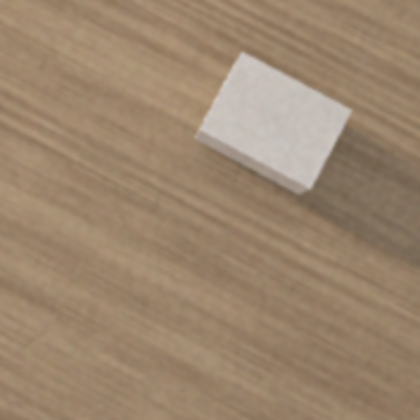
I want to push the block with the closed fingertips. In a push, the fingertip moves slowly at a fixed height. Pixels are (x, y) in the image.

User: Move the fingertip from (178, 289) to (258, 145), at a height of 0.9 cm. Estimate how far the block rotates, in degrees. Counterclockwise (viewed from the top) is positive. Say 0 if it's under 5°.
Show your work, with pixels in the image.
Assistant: In the image, it goes mostly up.
The center of mass is at (271, 124).
The push's line passes through the center of mass.
Pushing up, through the center of mass, slides it with almost no turn.
Answer: 0
